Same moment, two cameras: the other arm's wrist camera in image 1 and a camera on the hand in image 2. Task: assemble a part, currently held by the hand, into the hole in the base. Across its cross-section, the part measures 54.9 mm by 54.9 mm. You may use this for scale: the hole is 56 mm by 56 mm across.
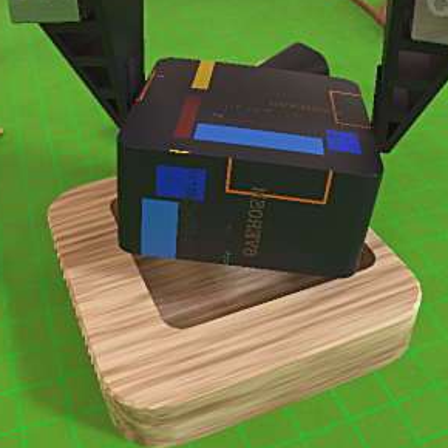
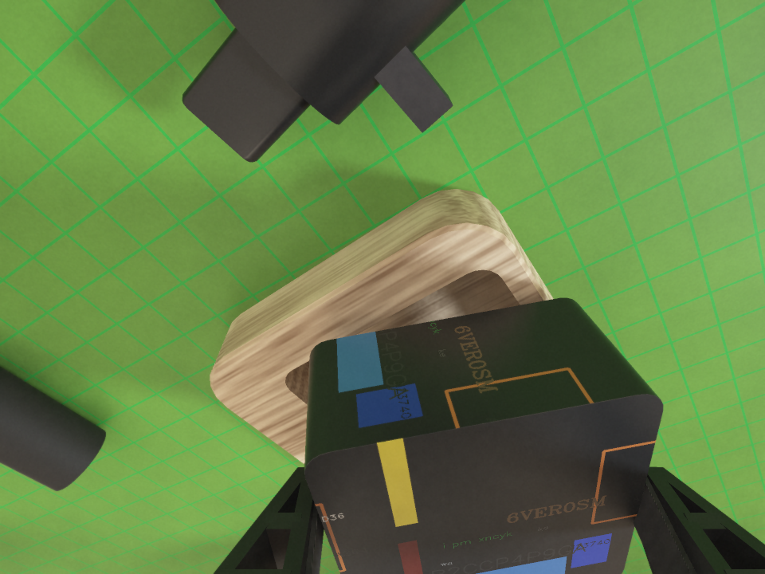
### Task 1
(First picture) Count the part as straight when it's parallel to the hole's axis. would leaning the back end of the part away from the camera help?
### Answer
no
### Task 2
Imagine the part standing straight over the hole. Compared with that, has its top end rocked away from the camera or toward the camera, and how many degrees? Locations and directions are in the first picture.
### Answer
Away from the camera, 3 degrees.
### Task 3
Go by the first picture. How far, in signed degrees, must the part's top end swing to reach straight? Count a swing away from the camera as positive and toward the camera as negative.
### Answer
-3°
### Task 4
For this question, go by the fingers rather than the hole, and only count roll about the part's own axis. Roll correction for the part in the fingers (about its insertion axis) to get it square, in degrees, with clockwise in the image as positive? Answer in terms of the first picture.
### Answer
8°
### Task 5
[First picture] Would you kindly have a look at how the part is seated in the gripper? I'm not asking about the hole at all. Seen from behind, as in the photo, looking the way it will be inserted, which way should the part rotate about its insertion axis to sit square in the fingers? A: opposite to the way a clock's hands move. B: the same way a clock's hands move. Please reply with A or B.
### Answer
B
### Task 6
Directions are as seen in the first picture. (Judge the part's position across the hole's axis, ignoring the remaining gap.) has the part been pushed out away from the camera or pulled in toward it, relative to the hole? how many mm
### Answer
pushed out away from the camera, 2 mm
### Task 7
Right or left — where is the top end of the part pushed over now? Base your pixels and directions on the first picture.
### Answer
It is pushed over to the right.
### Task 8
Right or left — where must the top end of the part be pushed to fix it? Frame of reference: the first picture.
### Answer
It must be pushed to the left.
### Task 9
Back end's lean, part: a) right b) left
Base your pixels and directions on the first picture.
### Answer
a
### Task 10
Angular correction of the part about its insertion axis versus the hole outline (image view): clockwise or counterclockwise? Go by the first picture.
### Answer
counterclockwise
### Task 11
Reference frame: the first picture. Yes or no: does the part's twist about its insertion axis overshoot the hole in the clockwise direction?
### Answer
Yes
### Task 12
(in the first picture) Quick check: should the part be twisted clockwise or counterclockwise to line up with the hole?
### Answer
counterclockwise
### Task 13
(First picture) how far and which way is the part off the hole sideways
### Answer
2 mm right
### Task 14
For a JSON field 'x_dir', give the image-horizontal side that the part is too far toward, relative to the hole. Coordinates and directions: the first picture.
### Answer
right
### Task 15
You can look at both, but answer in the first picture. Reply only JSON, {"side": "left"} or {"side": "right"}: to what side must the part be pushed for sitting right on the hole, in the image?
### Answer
{"side": "left"}
